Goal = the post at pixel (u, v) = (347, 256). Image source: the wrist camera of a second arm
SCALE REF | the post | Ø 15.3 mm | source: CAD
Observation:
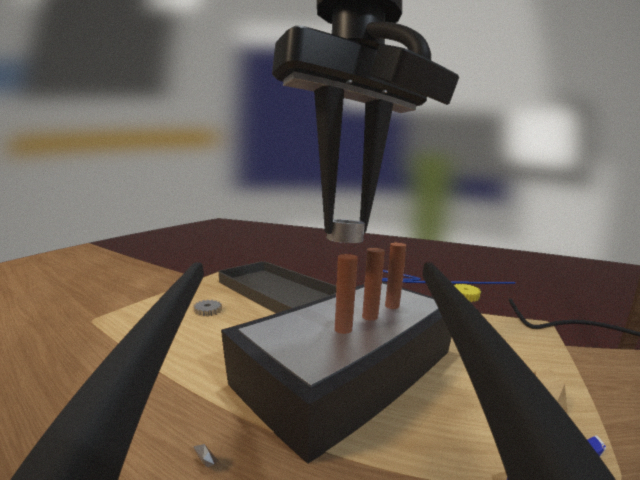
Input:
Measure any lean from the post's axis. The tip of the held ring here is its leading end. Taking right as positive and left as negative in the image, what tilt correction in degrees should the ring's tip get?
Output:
2°
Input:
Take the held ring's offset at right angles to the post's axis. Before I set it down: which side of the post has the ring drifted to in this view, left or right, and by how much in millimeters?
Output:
Left, 3.0 millimeters
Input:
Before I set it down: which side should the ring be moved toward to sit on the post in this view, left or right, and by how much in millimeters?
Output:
Right, 3.0 millimeters
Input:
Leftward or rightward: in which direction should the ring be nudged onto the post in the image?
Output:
Rightward
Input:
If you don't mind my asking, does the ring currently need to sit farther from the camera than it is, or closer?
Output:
closer
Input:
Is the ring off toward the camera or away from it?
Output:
away
